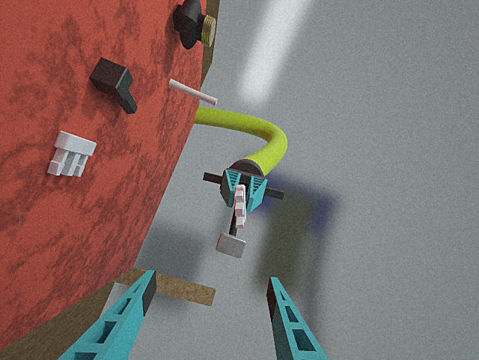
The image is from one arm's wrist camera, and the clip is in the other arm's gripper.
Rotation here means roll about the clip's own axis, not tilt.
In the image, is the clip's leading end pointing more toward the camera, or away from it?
Toward
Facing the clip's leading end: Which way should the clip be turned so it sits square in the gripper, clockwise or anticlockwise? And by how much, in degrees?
16 degrees clockwise
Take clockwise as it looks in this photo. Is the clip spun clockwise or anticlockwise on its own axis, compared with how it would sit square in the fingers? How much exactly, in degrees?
16 degrees anticlockwise
